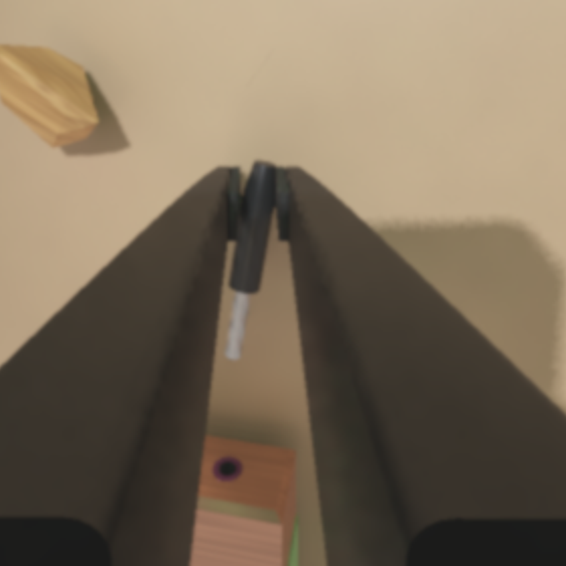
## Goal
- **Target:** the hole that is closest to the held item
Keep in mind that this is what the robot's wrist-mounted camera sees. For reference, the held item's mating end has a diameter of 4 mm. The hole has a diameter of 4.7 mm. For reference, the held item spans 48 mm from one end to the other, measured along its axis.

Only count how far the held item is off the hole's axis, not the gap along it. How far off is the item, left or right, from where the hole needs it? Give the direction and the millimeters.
2 mm right
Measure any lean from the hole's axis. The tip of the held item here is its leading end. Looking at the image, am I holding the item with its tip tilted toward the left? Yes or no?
Yes
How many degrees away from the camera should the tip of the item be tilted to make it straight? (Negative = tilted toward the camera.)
3°
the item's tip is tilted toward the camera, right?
yes
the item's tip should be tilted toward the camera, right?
no
